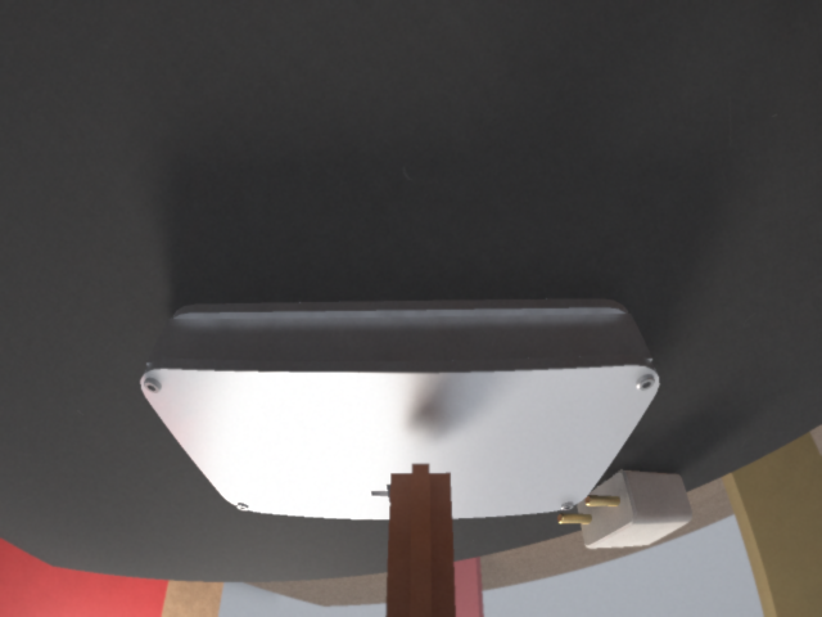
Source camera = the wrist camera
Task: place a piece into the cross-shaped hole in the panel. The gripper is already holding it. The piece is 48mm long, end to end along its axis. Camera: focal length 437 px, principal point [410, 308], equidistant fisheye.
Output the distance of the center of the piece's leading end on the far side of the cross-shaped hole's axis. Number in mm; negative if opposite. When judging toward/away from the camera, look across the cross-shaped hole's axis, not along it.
-25.6
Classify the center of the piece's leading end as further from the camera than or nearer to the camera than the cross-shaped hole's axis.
nearer
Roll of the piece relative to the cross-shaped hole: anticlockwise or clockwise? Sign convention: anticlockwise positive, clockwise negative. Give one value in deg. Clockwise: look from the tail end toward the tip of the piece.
0
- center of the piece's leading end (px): [420, 476]
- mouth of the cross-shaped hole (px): [394, 493]
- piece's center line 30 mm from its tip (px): [420, 597]
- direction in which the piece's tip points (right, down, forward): [0.01, -0.67, 0.75]
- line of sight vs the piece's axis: 64°
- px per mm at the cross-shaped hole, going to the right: 3.4
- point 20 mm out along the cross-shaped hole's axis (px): [393, 556]
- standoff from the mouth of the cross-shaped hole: 6.7 mm
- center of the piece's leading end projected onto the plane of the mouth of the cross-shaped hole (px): [420, 453]
